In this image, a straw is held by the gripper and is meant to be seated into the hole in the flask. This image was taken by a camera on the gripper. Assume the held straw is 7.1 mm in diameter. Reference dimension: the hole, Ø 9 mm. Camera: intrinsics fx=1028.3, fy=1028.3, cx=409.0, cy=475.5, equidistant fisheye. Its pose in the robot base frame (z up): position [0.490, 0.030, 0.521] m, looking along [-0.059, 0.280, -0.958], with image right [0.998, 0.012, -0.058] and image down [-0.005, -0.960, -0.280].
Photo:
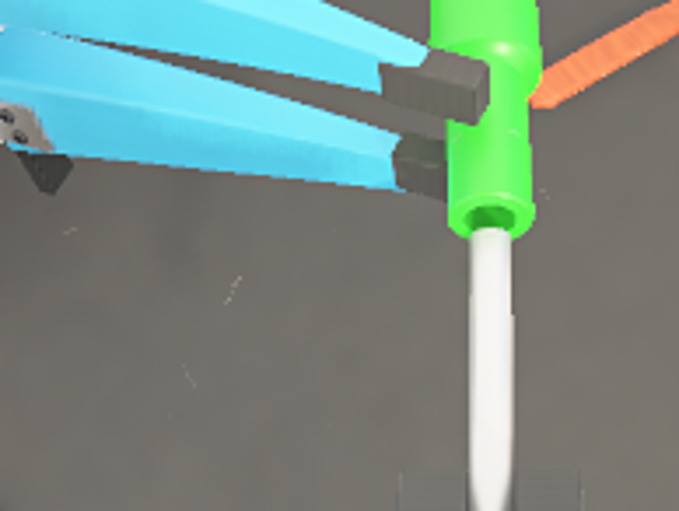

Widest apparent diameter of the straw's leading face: 40 px
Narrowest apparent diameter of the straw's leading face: 19 px
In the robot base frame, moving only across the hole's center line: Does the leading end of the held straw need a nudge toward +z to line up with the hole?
Yes
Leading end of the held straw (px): (490, 237)
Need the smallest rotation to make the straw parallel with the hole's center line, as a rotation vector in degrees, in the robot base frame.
[-6, 0, 1]
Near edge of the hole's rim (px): (490, 204)
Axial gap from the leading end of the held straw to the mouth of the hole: 1 mm
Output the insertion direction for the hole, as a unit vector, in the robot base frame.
[0.00, 1.00, -0.08]
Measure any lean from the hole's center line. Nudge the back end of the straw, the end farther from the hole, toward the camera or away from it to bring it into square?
Toward the camera
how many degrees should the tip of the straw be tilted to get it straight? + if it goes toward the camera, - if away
-6°
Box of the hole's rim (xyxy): [464, 204, 516, 234]
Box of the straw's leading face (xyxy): [470, 228, 510, 247]
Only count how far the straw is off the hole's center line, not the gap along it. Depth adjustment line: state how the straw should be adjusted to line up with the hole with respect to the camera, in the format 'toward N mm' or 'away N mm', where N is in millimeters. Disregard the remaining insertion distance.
toward 5 mm
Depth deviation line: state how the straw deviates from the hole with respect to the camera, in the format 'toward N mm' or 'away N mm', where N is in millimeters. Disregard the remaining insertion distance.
away 5 mm
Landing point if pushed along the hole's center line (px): (490, 235)
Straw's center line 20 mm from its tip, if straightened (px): (493, 338)
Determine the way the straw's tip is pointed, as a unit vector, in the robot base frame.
[0.02, 1.00, 0.02]
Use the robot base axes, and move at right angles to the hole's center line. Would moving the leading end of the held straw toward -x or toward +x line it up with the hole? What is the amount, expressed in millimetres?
0 mm
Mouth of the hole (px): (490, 220)
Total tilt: 6°
